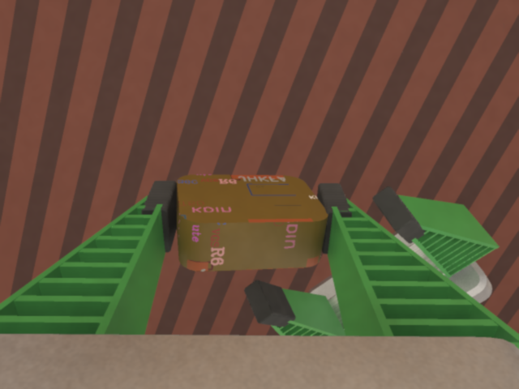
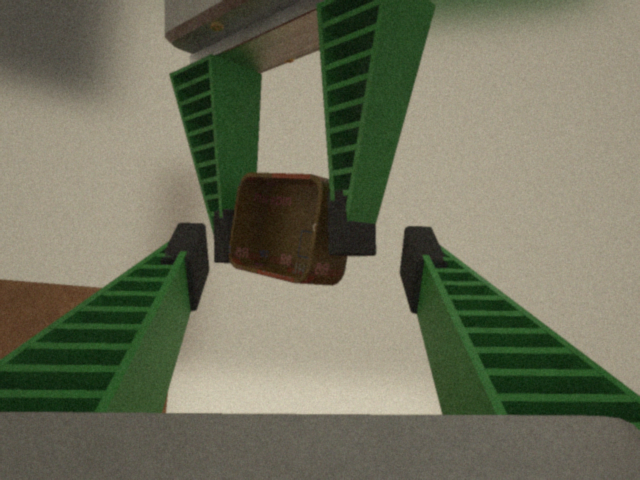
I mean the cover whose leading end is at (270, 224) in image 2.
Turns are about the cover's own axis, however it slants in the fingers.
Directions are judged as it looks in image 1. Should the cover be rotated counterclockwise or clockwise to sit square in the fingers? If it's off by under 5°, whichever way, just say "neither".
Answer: clockwise
